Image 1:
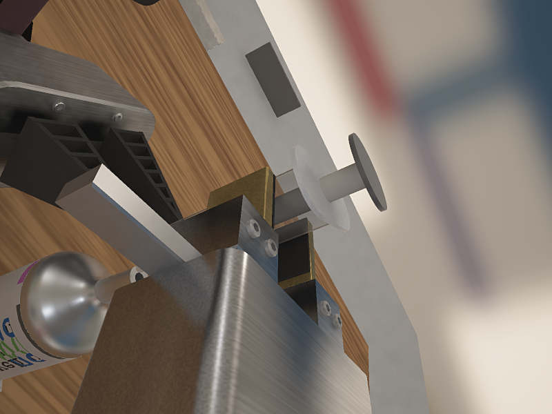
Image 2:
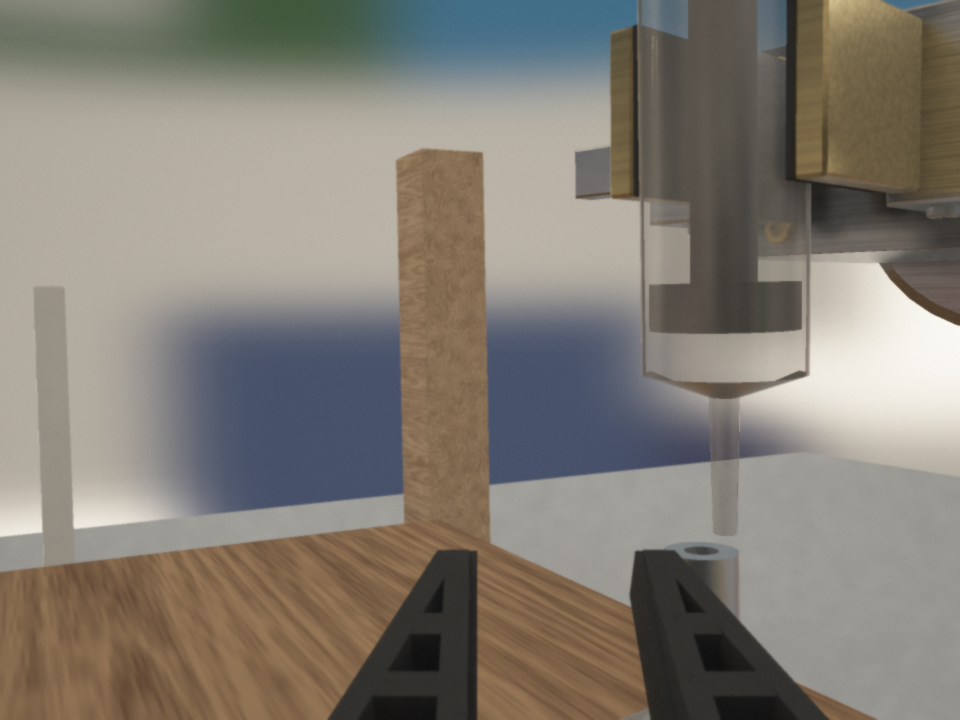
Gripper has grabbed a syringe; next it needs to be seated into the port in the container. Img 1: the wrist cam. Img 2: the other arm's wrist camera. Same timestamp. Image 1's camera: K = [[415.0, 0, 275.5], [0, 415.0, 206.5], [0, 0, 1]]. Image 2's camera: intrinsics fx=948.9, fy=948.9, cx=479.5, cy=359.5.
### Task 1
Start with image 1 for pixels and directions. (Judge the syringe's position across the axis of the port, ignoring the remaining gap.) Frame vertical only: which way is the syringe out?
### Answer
Toward the top
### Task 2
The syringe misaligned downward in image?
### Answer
No
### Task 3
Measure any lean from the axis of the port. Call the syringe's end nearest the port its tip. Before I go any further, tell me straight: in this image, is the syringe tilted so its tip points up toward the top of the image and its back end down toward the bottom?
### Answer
No
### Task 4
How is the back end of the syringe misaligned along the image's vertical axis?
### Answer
Tilted up
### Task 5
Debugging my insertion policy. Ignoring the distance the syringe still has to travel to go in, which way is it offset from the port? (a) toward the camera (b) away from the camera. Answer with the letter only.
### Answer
a
